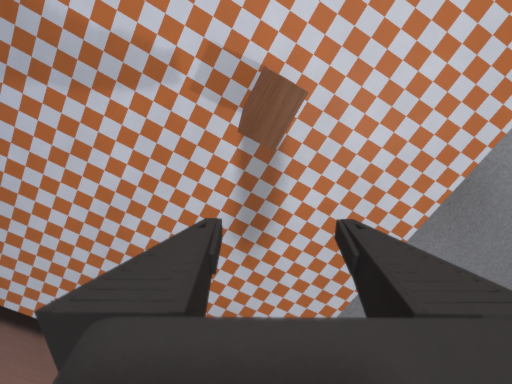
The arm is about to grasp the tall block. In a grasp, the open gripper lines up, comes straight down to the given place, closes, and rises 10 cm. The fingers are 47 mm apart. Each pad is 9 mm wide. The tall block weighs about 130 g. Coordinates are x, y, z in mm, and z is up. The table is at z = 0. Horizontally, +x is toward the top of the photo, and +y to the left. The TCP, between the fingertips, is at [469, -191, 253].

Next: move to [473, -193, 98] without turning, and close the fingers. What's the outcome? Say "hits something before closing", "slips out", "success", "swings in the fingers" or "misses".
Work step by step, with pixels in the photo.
Open fingertips: [242, 134] and [295, 134]
Their height above the table: 98 mm
Way in: a finger hits the tall block at [238, 132].
Answer: hits something before closing

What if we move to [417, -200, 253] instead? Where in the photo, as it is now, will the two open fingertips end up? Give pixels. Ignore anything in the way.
[244, 319] and [340, 320]

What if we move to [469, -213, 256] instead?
[275, 232] and [390, 232]
